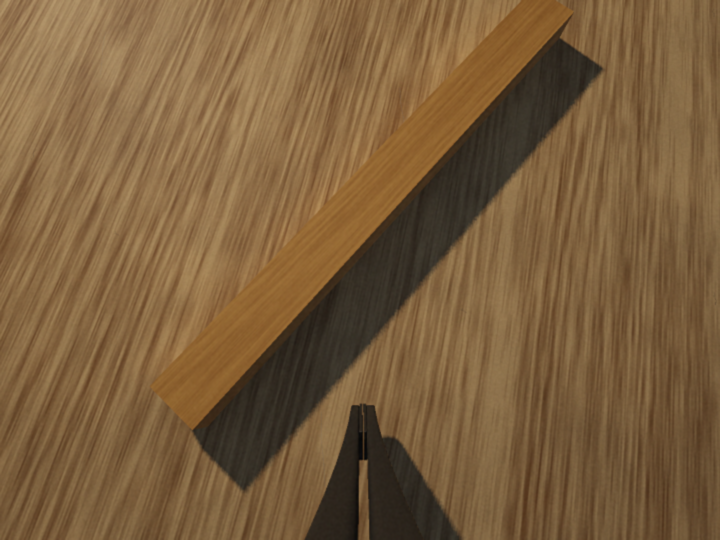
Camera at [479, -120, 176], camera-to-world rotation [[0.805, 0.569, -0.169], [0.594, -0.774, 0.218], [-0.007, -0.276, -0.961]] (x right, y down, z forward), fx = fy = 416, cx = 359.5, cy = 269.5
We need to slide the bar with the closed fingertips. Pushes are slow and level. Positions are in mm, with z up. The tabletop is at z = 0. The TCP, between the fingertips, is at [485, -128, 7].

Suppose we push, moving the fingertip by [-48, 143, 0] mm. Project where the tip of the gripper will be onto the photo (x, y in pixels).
[457, 99]

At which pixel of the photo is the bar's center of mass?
[388, 182]

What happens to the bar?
It slides, and turns counterclockwise by about 10° (seen from above).

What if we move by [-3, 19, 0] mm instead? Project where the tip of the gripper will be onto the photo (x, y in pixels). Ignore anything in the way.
[384, 370]
